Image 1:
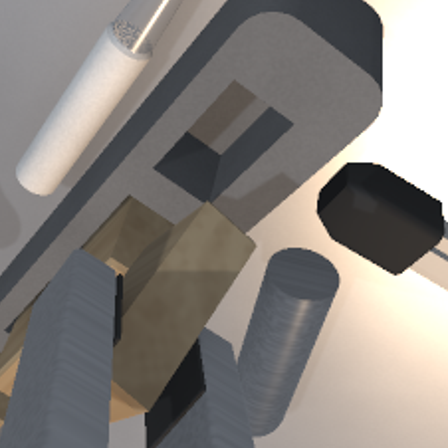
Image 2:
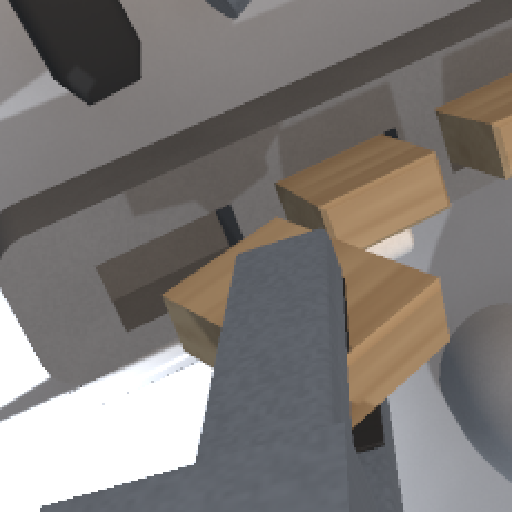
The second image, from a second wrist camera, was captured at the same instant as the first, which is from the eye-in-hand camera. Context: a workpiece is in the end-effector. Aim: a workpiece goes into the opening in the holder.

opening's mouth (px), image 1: (220, 147)
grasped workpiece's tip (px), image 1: (200, 242)
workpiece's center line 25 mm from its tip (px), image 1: (123, 350)
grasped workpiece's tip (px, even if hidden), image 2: (227, 280)
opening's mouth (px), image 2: (178, 268)
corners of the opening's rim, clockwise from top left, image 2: (94, 266), (230, 203), (256, 269), (126, 332)
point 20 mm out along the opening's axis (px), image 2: (208, 302)
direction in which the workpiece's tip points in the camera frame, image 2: [-0.68, -0.27, 0.68]
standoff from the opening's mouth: 22.0 mm
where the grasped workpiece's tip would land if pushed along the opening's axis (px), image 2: (192, 245)
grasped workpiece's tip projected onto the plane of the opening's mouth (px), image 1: (219, 167)

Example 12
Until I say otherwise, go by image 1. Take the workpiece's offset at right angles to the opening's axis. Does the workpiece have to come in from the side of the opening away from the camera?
Yes

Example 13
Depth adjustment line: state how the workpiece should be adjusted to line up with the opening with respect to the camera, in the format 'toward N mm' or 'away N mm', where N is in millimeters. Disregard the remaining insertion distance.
toward 4.7 mm

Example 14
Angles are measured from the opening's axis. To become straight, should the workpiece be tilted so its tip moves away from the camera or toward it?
It should be tilted so its tip moves away from the camera.

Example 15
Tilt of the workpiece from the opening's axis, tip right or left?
right

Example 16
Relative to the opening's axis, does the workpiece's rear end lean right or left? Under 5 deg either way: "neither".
left

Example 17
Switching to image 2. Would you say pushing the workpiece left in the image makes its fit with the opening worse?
No

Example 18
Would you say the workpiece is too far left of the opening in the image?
No
